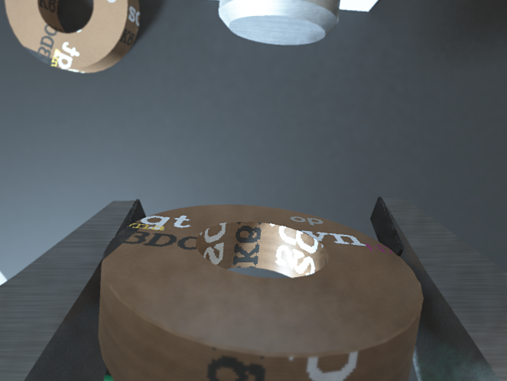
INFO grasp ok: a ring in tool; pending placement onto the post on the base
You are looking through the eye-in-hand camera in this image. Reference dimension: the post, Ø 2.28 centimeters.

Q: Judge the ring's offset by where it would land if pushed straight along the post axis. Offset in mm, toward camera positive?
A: -2.5 mm

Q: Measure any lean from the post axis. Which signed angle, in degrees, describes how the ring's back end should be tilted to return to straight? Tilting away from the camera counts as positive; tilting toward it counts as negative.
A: +2°

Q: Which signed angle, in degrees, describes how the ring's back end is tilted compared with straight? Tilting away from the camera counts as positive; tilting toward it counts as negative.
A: -2°

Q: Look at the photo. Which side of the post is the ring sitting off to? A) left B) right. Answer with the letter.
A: B

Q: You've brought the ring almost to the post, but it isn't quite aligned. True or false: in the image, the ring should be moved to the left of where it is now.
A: True
